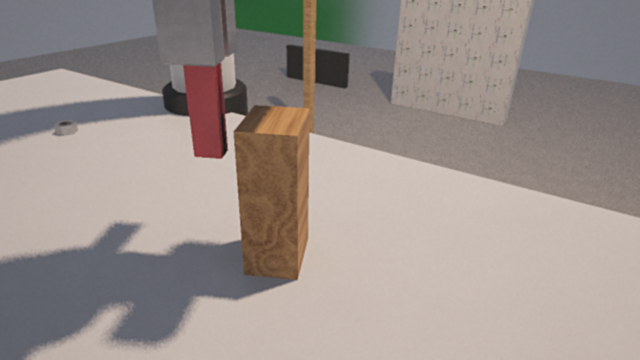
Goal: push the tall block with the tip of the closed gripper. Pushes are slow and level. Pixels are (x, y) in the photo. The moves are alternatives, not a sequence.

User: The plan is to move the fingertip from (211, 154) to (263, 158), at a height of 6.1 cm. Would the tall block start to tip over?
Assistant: Yes.

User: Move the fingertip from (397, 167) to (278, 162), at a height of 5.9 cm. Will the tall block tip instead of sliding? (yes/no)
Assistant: yes

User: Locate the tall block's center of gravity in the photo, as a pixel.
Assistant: (276, 193)
